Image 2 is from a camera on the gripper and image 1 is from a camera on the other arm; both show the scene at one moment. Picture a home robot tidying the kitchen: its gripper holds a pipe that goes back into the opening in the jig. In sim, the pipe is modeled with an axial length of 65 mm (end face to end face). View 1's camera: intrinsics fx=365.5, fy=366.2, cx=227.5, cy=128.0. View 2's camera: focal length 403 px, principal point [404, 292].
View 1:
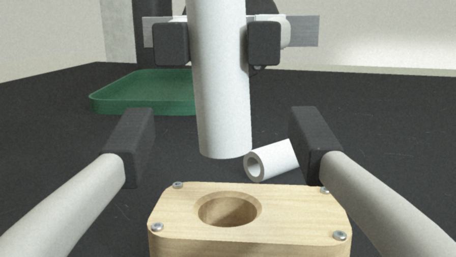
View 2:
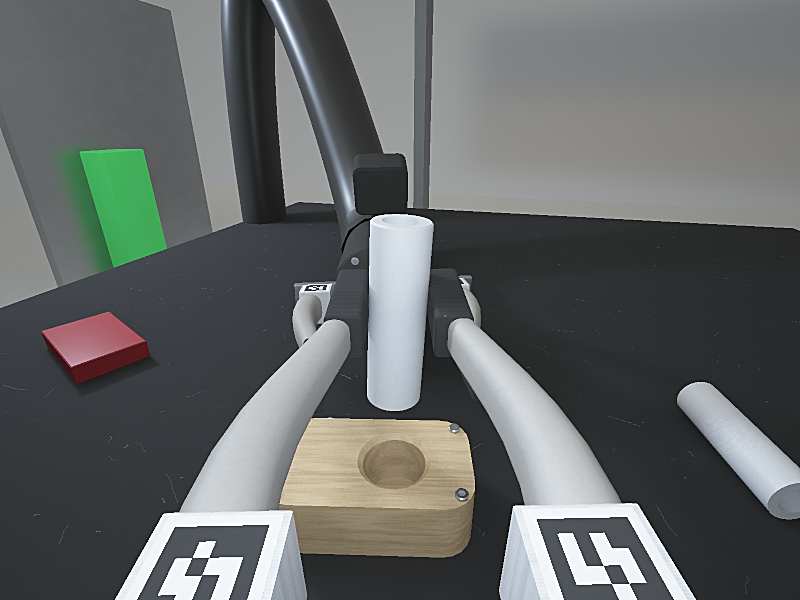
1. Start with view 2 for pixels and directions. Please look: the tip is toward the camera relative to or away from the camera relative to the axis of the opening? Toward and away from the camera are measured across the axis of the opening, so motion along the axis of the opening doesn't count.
Away
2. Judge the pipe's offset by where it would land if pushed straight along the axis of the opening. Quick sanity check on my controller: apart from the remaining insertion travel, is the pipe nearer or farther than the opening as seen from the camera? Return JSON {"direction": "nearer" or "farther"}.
{"direction": "farther"}
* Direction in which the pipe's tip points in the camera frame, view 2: [-0.05, 0.92, 0.39]
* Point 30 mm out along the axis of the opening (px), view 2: [393, 395]
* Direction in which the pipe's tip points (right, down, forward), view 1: [0.06, 0.95, 0.32]
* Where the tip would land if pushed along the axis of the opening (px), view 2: [394, 450]
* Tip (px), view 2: [393, 393]
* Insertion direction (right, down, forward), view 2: [0.00, 0.92, 0.39]
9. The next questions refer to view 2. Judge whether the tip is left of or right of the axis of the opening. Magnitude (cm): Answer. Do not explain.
0.0 cm
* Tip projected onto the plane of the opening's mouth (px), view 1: [226, 212]
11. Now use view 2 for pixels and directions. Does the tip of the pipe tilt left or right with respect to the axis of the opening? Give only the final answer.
Left
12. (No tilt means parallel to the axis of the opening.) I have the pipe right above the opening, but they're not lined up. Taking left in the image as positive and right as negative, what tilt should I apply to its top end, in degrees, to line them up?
3°
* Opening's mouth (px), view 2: [394, 458]
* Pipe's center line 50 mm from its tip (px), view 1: [215, 9]
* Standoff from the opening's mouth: 2.8 cm
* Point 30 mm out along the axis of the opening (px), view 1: [226, 139]
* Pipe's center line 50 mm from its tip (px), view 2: [399, 266]
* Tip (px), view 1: [225, 148]
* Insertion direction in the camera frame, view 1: [0.01, 0.95, 0.32]
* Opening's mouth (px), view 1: [227, 207]
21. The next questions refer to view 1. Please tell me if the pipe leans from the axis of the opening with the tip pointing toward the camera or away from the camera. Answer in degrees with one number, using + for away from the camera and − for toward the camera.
0
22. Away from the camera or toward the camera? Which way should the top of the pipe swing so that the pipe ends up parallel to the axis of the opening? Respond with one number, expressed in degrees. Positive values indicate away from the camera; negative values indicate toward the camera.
0
